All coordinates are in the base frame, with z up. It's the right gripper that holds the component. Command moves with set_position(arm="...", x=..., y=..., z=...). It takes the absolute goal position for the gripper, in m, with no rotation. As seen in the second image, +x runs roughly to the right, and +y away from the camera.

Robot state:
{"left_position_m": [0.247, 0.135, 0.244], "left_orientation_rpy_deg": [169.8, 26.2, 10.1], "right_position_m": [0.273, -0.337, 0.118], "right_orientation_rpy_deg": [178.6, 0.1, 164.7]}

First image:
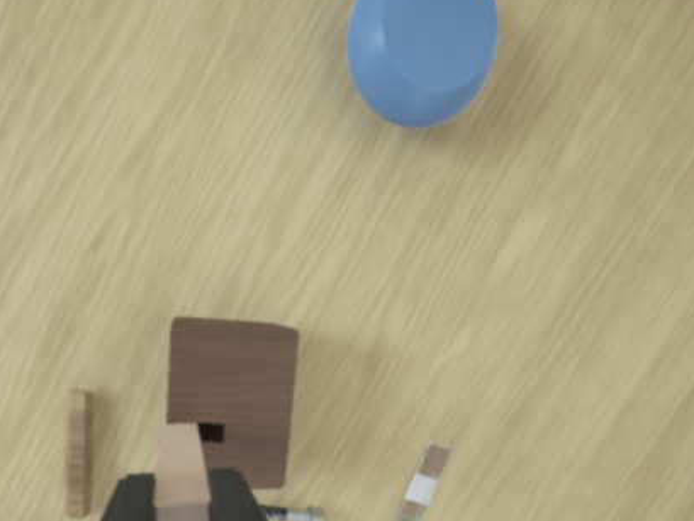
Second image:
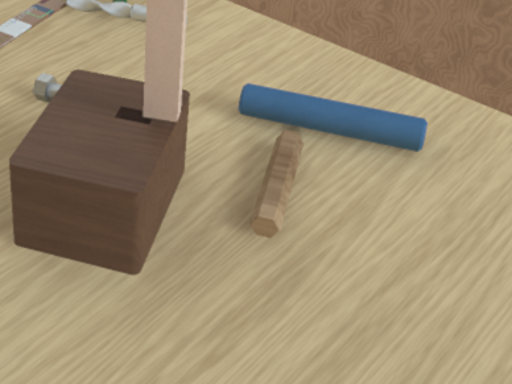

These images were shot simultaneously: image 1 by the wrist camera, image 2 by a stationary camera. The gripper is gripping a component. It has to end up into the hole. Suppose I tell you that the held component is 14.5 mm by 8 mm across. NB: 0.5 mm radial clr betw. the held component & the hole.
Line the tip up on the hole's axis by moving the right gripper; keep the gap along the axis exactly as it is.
set_position(arm="right", x=0.262, y=-0.332, z=0.118)

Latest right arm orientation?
[178.6, 0.1, 164.7]
